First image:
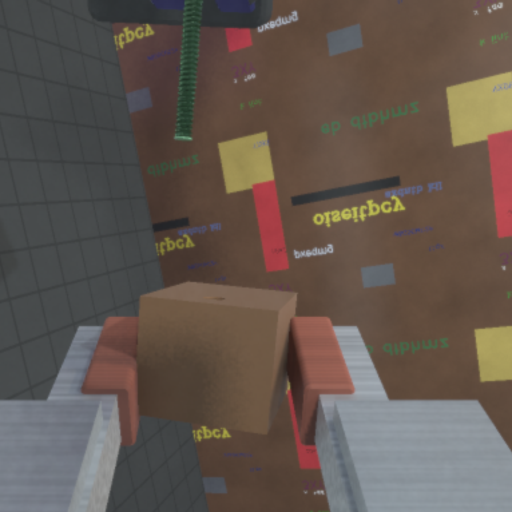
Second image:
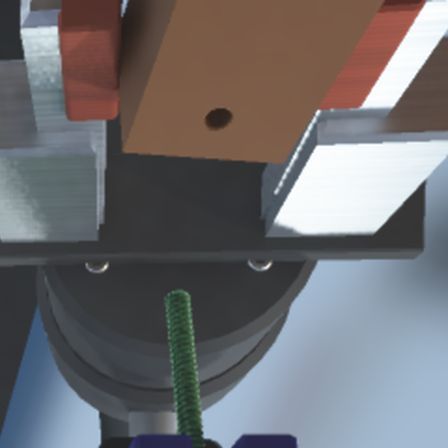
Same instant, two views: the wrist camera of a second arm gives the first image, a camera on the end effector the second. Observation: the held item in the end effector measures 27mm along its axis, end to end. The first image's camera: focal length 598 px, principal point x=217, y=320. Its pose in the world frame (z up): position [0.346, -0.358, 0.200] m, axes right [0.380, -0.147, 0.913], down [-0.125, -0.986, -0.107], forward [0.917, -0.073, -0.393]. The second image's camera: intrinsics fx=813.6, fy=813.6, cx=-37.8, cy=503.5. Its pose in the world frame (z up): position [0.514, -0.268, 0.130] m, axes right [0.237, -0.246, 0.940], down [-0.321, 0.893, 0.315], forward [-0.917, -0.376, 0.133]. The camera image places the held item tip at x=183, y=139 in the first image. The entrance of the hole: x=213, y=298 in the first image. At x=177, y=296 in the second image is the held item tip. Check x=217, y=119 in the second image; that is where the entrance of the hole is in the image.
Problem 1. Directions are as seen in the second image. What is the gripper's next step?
Move the held item 7.1 mm right. Then slide it straight in.
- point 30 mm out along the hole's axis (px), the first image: x=227, y=116
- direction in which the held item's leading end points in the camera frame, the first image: [-0.09, 0.98, 0.17]
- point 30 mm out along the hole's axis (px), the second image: x=240, y=317
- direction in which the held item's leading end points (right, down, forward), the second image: [0.00, -0.94, 0.33]
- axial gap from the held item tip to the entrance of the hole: 25.5 mm
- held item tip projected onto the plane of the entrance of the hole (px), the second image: x=162, y=133
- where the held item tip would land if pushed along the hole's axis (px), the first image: x=173, y=296
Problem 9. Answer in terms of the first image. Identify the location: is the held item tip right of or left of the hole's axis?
left
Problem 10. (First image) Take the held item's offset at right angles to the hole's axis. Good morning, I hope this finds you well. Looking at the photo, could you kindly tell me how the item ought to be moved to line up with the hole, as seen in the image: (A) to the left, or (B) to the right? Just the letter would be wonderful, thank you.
B
